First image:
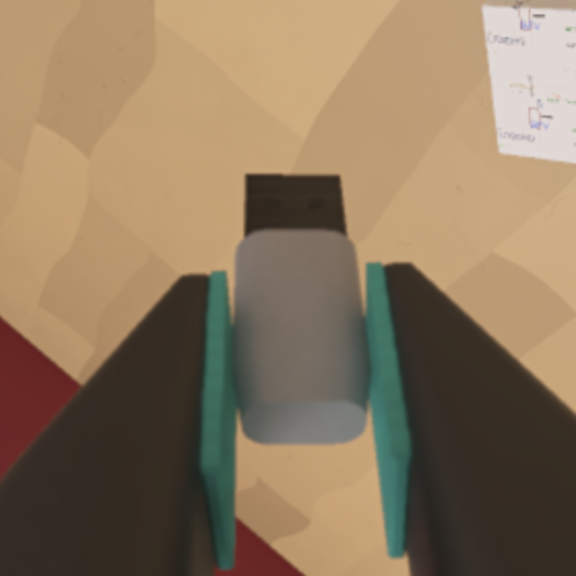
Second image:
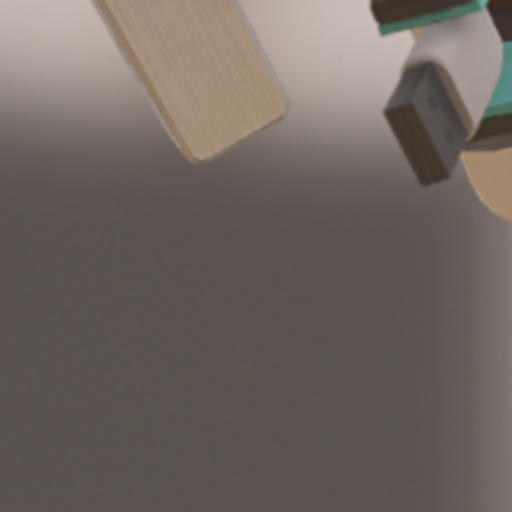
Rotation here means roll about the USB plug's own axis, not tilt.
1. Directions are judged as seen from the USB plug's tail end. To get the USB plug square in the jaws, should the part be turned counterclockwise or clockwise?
counterclockwise
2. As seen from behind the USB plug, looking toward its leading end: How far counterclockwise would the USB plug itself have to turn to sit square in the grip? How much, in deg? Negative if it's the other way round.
+5
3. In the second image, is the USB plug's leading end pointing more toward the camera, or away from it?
toward
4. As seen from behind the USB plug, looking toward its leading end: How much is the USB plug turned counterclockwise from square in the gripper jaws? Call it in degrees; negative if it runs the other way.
-5
